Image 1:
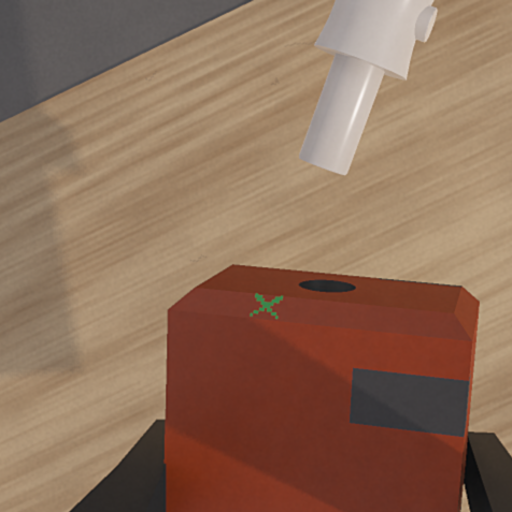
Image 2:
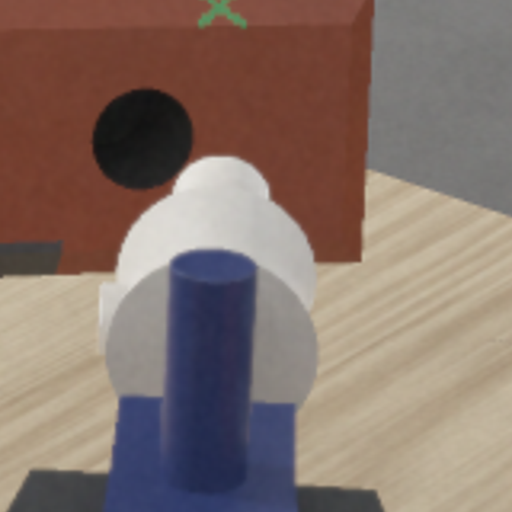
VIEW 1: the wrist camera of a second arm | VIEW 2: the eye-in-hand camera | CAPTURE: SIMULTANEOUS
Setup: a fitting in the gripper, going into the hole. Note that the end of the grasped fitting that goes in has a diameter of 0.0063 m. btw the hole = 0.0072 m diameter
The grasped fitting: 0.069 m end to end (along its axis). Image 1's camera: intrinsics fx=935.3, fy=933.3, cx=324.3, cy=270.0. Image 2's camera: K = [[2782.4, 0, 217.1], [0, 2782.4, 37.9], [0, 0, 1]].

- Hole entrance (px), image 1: [327, 285]
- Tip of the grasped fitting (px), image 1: [322, 166]
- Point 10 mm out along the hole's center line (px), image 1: [331, 206]
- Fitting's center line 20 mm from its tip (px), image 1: [380, 8]
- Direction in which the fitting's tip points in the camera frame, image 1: [-0.34, 0.93, 0.15]
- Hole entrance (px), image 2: [143, 139]
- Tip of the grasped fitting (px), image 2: [221, 201]
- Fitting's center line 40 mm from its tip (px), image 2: [204, 482]
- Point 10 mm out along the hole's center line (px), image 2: [179, 175]
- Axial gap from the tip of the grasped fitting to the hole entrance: 15 mm
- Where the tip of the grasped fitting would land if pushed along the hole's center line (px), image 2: [165, 146]
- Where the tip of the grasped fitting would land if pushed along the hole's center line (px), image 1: [315, 283]

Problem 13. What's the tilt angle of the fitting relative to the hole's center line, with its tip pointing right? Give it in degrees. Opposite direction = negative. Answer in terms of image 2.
16

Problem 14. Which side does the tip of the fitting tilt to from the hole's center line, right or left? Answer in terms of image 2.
Right

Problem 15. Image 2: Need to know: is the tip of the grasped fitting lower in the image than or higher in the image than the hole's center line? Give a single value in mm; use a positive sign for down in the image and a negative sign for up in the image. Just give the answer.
1

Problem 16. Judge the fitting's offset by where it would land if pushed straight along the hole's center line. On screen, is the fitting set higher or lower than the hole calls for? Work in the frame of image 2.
lower

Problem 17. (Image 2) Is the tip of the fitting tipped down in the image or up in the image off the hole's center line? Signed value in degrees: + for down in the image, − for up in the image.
-5

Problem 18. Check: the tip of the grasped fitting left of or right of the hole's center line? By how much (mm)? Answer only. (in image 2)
Right, 2 mm

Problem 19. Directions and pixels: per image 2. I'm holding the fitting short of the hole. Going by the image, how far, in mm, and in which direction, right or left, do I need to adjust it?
2 mm, left

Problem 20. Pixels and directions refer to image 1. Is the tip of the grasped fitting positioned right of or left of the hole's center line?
Left

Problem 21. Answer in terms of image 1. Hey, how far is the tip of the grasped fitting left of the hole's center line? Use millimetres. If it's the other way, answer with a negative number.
1

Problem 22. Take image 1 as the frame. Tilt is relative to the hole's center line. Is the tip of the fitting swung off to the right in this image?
No.
